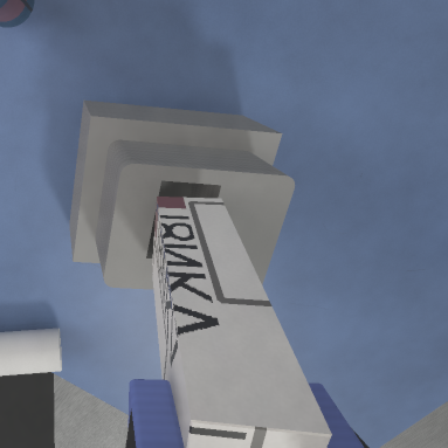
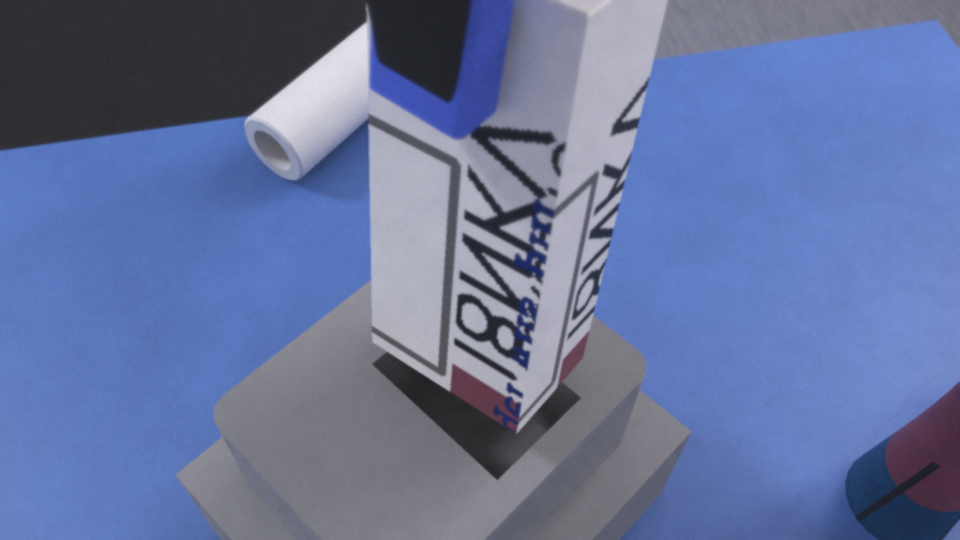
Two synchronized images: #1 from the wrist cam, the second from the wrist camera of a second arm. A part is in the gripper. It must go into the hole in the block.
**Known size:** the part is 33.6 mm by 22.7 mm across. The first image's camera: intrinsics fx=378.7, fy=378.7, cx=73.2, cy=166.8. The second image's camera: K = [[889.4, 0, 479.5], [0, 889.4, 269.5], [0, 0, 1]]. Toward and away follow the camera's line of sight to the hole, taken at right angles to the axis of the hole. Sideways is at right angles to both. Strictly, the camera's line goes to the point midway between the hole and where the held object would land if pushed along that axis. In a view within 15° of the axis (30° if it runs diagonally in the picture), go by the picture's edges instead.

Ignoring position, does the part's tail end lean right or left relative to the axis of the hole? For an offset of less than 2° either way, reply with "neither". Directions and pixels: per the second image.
right

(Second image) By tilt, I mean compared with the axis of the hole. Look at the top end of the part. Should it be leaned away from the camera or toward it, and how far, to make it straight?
Toward the camera, 11 degrees

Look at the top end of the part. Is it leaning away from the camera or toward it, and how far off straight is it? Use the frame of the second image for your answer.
Away from the camera, 11 degrees

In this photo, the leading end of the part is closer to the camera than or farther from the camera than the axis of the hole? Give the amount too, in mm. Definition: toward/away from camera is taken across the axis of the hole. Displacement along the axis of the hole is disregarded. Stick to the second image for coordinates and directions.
farther, 2 mm

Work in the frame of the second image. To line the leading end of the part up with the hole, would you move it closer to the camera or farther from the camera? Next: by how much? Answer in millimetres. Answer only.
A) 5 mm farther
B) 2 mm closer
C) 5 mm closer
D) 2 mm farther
B

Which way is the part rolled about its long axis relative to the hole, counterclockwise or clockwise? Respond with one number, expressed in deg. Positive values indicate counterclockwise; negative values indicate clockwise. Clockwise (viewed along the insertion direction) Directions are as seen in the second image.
8

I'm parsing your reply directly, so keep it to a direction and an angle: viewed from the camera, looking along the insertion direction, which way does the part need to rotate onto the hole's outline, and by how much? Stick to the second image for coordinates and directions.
clockwise 8°

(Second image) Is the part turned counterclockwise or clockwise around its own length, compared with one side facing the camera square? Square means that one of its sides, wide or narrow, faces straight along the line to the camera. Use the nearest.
clockwise

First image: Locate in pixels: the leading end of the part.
(184, 235)

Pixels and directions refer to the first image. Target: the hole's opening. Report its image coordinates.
(182, 222)

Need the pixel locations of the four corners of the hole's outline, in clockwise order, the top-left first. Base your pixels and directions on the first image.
(161, 180), (221, 185), (201, 261), (146, 258)

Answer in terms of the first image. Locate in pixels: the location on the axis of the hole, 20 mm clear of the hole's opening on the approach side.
(201, 250)

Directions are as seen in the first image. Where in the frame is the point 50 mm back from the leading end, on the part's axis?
(211, 345)

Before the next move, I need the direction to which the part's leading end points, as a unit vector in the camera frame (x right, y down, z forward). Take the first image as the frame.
[0.13, -0.41, 0.90]

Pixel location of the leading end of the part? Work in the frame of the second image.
(477, 351)

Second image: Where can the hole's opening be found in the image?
(475, 380)

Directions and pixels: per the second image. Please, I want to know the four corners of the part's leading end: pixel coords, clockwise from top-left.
(372, 342), (445, 279), (582, 359), (516, 434)

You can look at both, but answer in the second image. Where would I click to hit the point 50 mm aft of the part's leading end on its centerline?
(501, 137)

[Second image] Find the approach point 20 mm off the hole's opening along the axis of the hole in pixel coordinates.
(476, 328)

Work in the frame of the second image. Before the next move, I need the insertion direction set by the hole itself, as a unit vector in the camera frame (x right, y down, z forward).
[-0.01, 0.57, 0.82]

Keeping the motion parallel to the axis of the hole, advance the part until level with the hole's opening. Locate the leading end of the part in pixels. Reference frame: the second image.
(477, 371)

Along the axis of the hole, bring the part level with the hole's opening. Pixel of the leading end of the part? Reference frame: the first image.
(177, 225)
